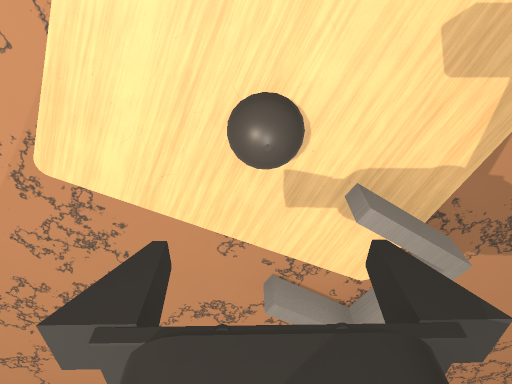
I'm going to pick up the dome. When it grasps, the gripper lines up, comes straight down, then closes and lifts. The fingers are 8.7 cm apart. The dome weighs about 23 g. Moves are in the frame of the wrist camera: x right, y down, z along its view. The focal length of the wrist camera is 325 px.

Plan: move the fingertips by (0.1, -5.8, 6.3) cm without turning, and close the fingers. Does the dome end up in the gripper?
No

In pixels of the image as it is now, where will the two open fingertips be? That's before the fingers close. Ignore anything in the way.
(198, 142) and (336, 142)
